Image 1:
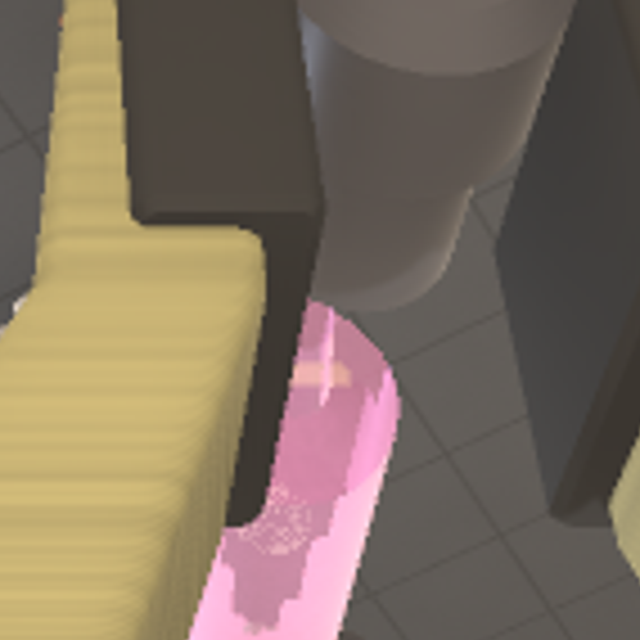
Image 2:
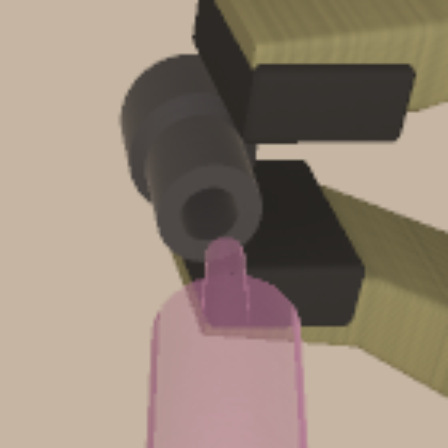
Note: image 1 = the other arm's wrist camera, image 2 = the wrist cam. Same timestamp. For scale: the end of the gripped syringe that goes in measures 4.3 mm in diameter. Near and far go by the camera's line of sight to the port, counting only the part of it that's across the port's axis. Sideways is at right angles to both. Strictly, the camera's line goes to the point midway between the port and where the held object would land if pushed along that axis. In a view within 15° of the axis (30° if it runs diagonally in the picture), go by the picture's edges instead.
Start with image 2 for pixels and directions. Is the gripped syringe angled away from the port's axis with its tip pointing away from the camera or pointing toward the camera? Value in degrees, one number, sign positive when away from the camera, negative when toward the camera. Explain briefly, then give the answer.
Tip at (225, 253)
20 mm back along its center line: (225, 388)
If it were straight, that would be at (259, 375)
The difference has a component of 4.3 px away from the camera
At about 9.78 px/mm, that's 4.3 / 9.78 = 0.4 mm
Its rear end leans asin(0.4 / 20) = 1° that way, so its tip points toward the camera
Answer: -1
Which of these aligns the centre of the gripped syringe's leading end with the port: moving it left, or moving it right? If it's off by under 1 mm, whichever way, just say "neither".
neither
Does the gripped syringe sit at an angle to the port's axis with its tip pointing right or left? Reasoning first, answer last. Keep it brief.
Tip at (225, 253)
20 mm back along its center line: (225, 388)
If it were straight, that would be at (259, 375)
The difference has a component of 36.3 px left
At about 12.31 px/mm, that's 36.3 / 12.31 = 2.9 mm
Its rear end leans asin(2.9 / 20) = 8° that way, so its tip points right
Answer: Right
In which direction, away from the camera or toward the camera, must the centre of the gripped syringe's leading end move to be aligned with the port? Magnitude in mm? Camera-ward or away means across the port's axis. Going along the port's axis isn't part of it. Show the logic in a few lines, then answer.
Image 2: tip at (225, 253), port at (209, 214)
Image 1: tip at (303, 319), port at (353, 224)
Let g be the gap along the axis, d the offset away from image 2's camera, and s the offset to the right in image 2
s ≈ 0.4 mm
In image 2 it looks 3.8 mm out along the axis: 0.49 g + 0.87 d = 3.8
In image 1 it looks -1.3 mm across the axis (right is positive): 1.0 d - 0.07 s = -1.3
Solving: g = 10.0 mm, d = -1.3 mm
Answer: 1.3 mm away
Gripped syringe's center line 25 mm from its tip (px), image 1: (280, 466)
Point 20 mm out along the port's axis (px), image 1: (304, 406)
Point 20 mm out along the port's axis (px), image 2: (240, 324)
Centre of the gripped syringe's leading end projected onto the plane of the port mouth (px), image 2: (210, 202)
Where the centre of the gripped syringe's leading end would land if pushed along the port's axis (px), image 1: (327, 223)
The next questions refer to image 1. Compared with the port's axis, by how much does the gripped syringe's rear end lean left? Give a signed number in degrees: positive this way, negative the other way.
-2
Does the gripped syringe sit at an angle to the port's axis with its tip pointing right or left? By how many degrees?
2 deg left
